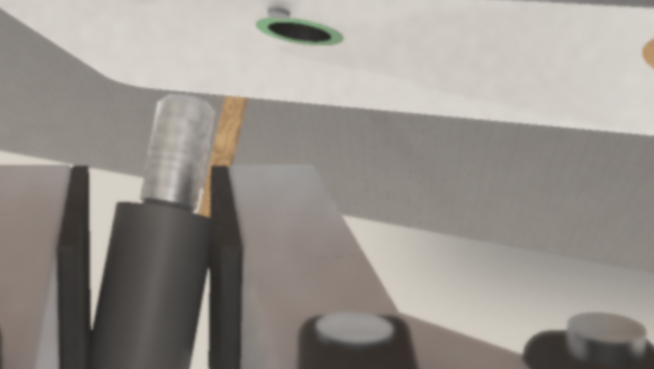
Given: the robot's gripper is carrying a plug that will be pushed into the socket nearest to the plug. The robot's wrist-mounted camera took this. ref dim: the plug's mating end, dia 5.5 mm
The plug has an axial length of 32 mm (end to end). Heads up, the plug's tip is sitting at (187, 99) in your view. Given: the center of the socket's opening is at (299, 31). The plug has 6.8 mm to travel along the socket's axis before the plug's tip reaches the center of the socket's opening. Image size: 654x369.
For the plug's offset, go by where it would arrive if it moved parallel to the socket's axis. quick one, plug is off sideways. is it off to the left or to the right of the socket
to the left
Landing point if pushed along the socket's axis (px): (201, 31)
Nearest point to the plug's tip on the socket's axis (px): (286, 103)
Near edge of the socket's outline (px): (302, 23)
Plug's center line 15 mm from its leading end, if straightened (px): (157, 253)
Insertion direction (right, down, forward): [0.19, -0.97, 0.17]
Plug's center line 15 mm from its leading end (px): (158, 254)
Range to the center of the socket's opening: 12.7 cm

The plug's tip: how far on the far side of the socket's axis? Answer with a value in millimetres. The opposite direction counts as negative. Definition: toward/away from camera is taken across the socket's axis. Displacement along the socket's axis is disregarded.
6.3

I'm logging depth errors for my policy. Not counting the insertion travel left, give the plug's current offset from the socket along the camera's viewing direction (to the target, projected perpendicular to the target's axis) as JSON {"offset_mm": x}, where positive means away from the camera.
{"offset_mm": 6.3}
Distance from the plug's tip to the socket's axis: 11.0 mm
